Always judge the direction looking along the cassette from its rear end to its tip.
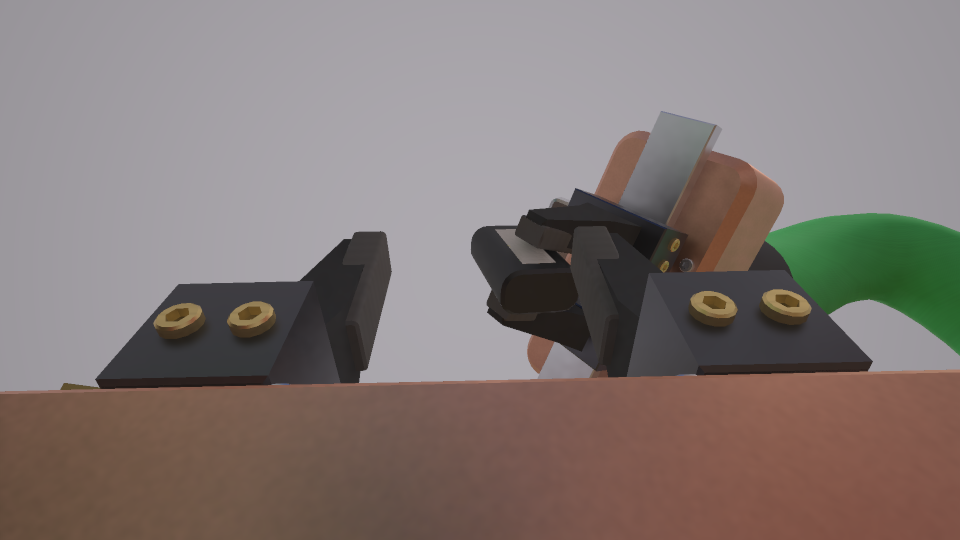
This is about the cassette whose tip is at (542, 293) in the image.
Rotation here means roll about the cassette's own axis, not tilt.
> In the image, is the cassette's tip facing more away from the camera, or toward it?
Toward
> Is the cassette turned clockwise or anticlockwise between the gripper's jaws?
Clockwise
